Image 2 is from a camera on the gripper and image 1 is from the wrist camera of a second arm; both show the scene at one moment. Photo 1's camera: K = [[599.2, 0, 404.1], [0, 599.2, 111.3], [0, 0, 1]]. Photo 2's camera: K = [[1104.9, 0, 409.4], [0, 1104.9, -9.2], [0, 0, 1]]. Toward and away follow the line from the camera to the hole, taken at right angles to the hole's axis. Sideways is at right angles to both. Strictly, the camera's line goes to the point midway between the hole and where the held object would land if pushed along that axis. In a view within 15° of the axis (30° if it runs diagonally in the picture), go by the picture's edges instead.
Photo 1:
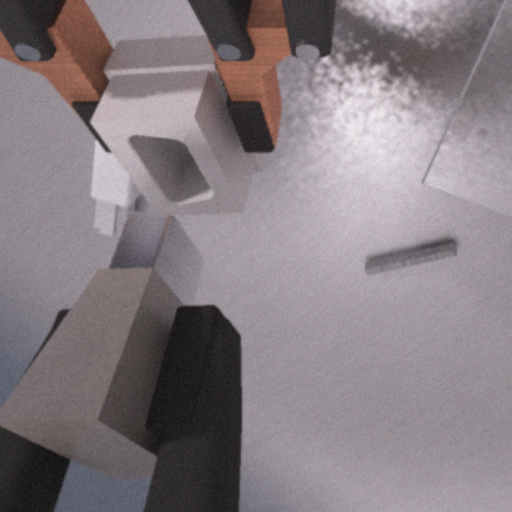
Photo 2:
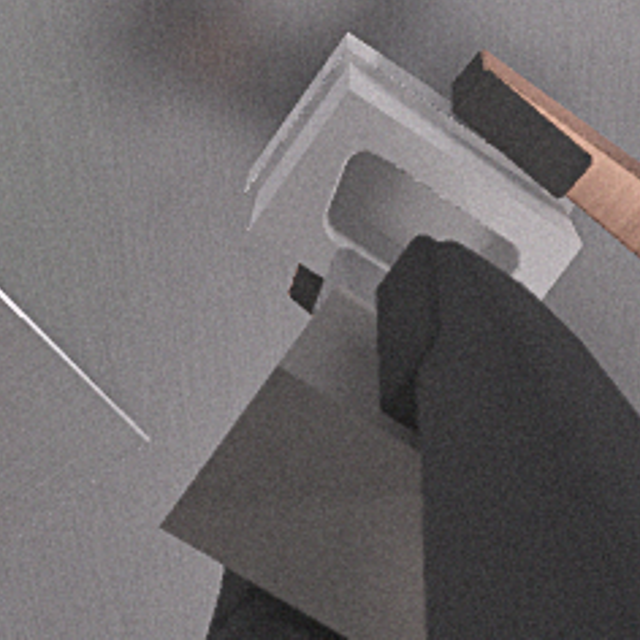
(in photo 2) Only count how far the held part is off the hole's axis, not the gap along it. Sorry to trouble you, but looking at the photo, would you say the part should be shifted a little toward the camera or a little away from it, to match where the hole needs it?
toward
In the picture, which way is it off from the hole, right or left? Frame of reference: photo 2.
left
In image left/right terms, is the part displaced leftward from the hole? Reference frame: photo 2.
Yes
